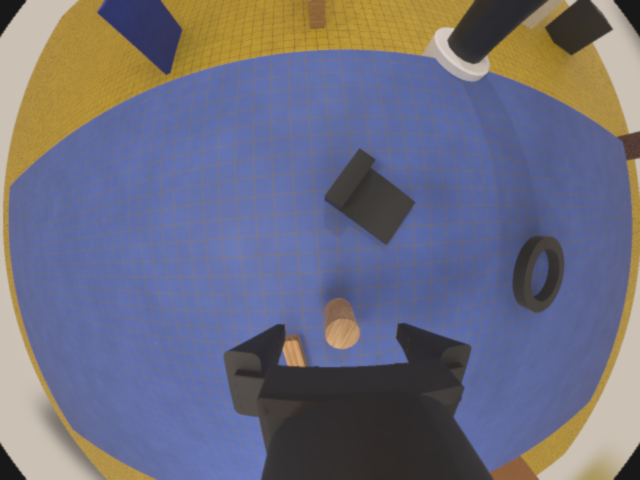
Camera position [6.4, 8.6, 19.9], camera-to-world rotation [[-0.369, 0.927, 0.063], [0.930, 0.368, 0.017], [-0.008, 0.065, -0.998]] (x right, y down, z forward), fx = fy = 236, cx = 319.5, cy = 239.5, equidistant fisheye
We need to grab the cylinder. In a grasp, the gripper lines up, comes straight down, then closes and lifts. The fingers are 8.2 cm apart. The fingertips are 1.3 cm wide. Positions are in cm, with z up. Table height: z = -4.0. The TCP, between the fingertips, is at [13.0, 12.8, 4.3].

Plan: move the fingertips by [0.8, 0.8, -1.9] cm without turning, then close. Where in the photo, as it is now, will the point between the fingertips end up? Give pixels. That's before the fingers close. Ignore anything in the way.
[345, 334]

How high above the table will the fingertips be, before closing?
6.4 cm

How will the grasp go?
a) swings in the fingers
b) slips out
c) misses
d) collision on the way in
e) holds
c

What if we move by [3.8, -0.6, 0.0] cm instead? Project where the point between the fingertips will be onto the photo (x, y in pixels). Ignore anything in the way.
[315, 369]

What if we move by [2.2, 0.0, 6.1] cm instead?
[334, 413]
